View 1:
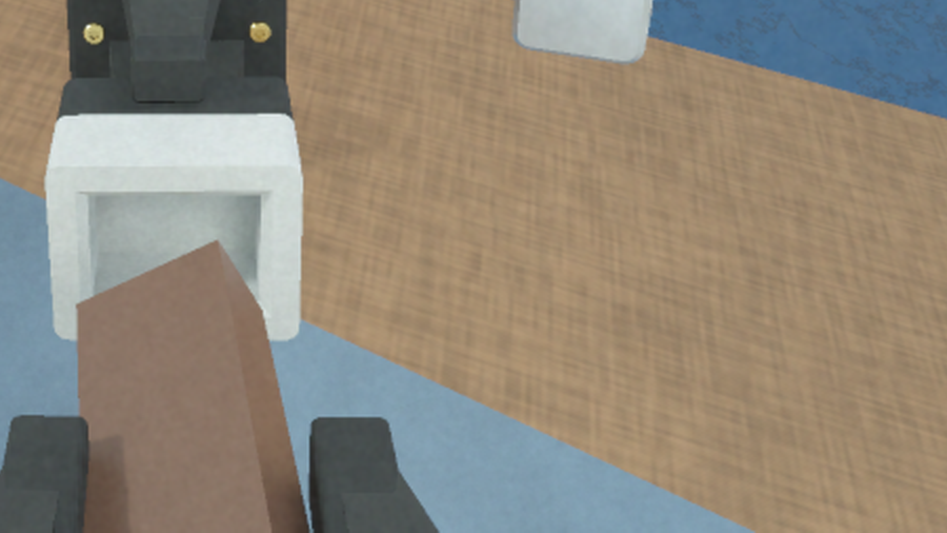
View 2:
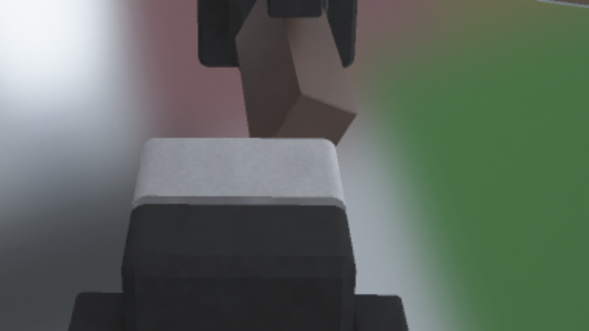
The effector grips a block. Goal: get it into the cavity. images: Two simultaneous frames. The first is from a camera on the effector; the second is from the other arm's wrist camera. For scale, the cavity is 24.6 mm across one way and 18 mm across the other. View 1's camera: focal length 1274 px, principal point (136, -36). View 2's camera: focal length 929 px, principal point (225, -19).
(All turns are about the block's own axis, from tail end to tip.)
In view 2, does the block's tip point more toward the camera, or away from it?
toward
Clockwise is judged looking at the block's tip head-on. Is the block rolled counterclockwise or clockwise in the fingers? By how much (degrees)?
26° clockwise
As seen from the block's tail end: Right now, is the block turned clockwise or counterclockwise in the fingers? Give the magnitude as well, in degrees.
26° counterclockwise
